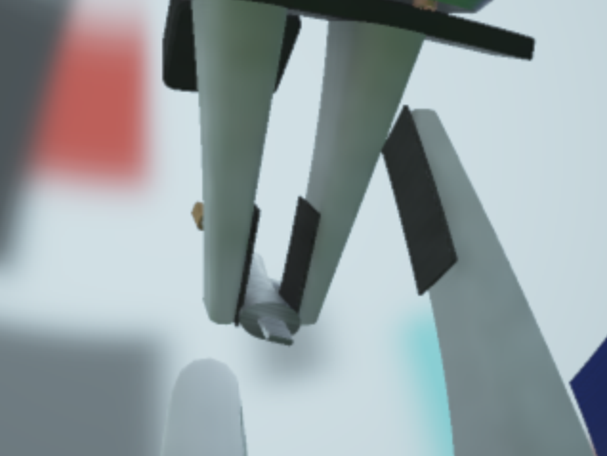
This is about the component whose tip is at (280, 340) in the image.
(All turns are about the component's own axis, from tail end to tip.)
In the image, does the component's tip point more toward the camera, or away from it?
toward

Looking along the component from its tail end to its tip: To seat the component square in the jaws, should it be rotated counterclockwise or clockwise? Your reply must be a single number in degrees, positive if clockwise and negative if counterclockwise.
14
